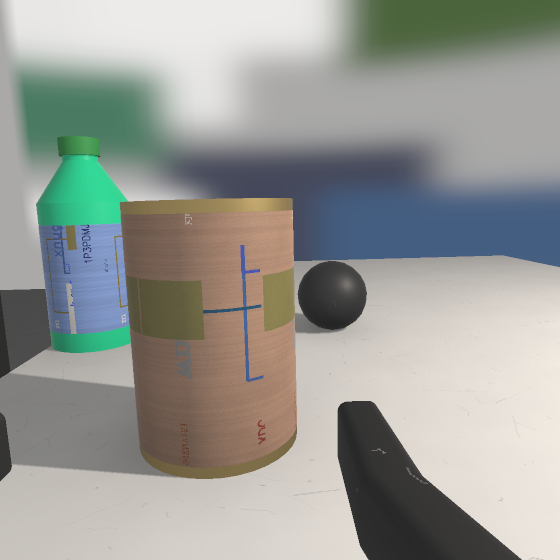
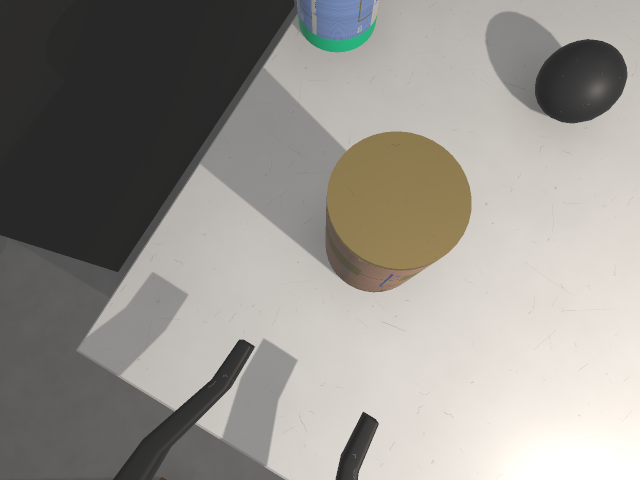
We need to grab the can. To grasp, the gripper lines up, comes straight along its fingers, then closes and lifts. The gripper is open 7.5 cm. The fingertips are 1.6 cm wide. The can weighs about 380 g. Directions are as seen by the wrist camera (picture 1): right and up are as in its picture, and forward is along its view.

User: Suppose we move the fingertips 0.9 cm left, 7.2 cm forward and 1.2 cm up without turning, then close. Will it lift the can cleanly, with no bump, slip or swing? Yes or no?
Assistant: No

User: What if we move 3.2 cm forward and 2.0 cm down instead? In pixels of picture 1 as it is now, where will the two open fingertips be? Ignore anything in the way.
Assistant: (73, 470) and (324, 463)

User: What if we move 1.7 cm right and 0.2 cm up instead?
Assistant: (81, 433) and (410, 424)

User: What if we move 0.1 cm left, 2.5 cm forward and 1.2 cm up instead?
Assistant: (58, 369) and (323, 362)

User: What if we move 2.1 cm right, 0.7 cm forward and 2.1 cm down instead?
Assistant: (112, 519) and (418, 510)

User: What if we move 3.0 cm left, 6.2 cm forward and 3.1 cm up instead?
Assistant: (28, 296) and (233, 291)

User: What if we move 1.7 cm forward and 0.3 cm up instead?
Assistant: (48, 407) and (329, 400)

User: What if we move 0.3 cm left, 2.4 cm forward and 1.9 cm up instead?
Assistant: (49, 346) and (315, 339)
